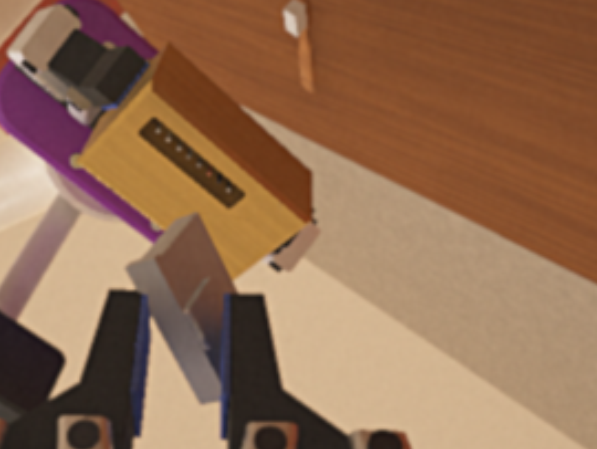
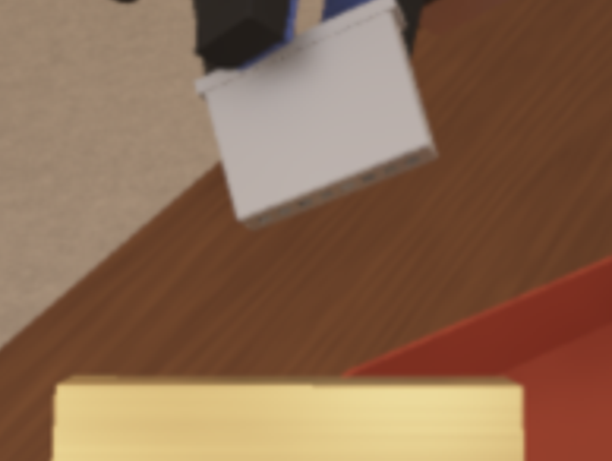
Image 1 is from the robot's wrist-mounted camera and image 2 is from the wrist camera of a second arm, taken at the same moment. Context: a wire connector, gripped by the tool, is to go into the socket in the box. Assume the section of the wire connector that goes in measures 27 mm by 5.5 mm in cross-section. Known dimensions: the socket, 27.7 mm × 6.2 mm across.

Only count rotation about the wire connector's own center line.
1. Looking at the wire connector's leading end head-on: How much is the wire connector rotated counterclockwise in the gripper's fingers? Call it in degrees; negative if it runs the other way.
-29
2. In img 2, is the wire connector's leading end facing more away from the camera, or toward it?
toward
